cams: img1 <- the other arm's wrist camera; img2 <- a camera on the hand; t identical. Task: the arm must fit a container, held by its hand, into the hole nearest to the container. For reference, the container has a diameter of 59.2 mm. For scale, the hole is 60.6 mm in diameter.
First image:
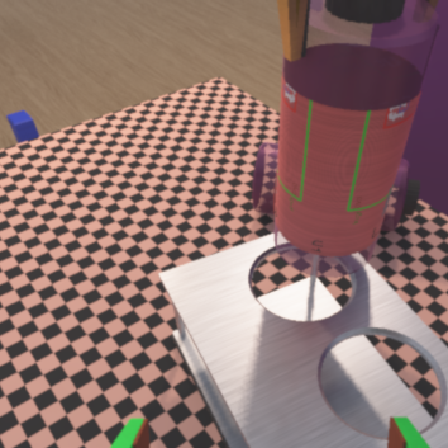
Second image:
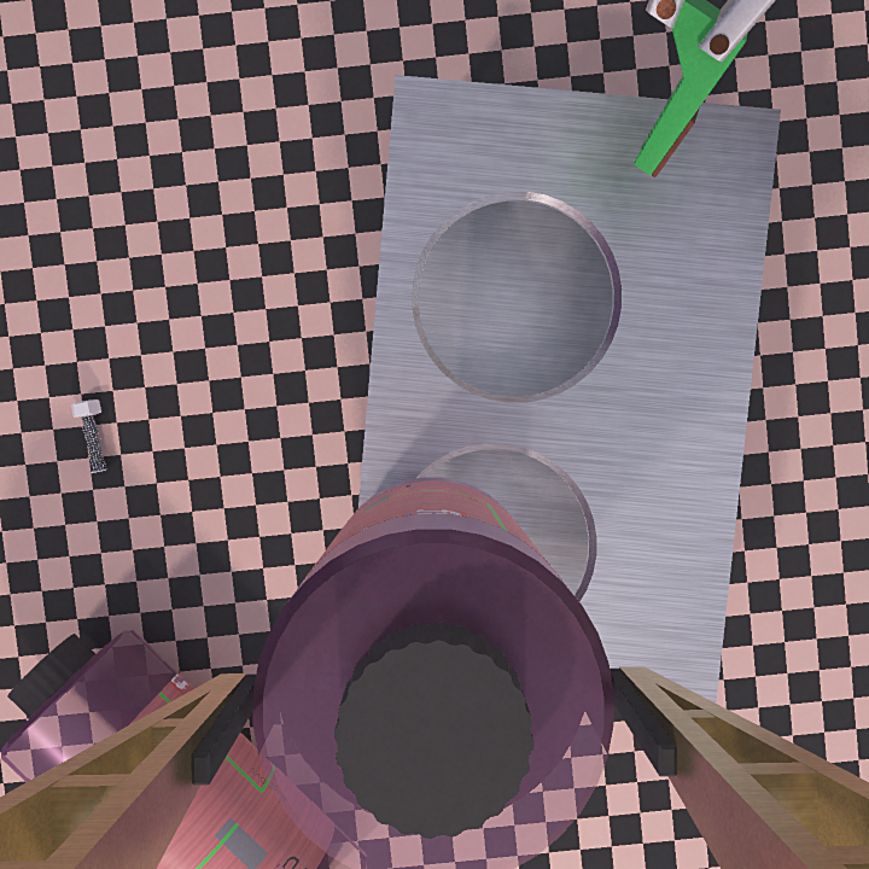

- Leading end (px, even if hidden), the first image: (323, 242)
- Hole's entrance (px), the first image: (302, 278)
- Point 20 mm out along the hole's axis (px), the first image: (304, 254)
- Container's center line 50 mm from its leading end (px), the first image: (335, 170)
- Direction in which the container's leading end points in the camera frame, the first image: [-0.03, 0.61, 0.79]
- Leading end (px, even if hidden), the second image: (431, 576)
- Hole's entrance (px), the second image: (493, 546)
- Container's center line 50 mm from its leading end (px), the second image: (432, 613)
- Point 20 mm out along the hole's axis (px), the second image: (497, 558)
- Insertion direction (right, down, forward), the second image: [0.01, -0.06, 1.00]
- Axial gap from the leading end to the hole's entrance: 15 mm
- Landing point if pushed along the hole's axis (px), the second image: (432, 566)
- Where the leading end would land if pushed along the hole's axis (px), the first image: (320, 260)
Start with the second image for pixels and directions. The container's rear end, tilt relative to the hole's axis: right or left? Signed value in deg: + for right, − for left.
1
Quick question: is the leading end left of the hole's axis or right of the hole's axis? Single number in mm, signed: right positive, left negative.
-19
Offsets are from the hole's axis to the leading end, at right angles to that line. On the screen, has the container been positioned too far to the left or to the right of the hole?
It has been positioned too far to the left.
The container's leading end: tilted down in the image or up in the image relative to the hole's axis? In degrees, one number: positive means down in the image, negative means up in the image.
2
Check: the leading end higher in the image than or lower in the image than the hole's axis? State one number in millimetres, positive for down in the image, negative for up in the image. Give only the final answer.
6
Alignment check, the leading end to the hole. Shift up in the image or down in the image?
Up
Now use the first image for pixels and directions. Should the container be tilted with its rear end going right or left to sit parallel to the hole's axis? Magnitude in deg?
Left, 1 degree
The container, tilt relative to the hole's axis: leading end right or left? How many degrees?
Left, 1 degree
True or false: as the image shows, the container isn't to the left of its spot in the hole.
True
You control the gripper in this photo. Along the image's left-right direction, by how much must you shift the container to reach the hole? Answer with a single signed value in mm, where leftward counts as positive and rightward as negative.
+10 mm
